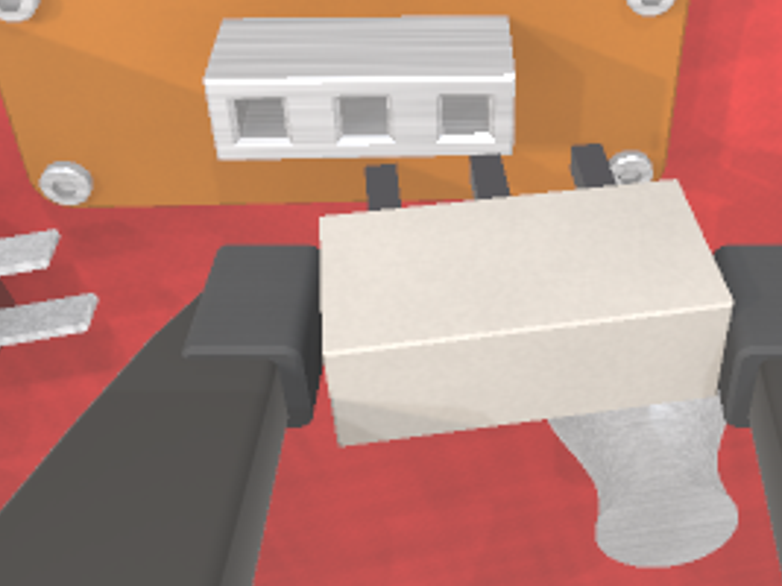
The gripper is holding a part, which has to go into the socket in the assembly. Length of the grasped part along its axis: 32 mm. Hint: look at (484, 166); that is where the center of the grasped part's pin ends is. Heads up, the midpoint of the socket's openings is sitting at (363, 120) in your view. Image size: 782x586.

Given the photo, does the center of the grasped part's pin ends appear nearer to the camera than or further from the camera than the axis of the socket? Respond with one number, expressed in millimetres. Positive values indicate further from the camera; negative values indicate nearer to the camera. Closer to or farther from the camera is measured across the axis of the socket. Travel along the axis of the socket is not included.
3.0
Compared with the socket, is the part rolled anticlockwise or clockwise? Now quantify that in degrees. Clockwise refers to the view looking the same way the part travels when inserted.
anticlockwise, 2°
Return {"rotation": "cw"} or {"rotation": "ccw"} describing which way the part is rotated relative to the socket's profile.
{"rotation": "ccw"}
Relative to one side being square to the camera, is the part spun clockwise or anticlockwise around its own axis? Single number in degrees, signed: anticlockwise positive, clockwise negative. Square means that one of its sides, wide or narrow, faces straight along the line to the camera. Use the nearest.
-9
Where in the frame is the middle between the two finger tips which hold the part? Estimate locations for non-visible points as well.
(518, 282)
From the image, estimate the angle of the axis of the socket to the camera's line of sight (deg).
35°
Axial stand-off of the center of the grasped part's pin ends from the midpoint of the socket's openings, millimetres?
4.9 mm
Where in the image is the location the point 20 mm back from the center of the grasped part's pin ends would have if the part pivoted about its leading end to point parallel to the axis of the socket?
(493, 286)
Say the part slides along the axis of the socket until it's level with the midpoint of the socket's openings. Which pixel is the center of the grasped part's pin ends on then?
(483, 141)
